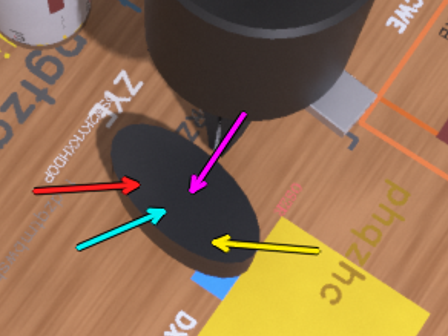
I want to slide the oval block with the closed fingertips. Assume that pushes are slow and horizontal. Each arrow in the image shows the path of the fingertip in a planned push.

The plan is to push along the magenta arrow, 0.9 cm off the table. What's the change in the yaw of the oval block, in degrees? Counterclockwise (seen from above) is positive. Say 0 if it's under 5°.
0

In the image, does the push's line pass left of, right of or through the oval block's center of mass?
Through it

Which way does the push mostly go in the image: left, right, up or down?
down
